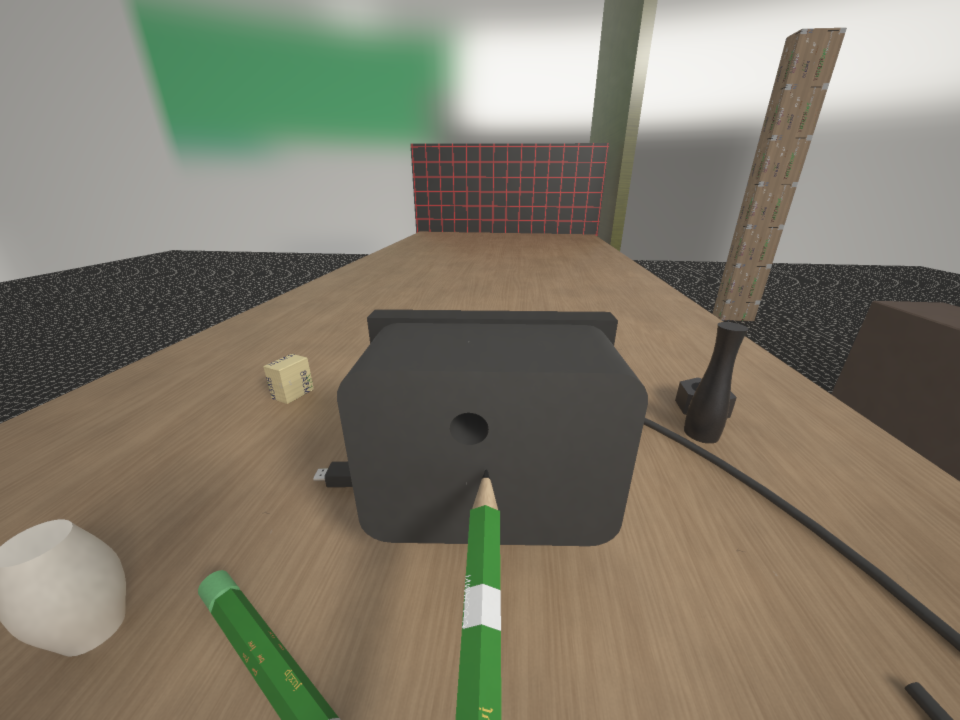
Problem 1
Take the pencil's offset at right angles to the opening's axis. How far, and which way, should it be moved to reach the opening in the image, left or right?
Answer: 6.6 mm left
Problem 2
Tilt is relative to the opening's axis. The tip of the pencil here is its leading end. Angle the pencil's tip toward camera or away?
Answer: away
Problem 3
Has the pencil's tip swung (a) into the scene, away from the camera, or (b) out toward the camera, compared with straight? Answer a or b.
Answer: b
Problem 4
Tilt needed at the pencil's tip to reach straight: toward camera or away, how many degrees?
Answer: Away, 5.8°
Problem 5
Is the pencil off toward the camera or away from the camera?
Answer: away from the camera
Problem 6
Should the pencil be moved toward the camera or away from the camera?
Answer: toward the camera
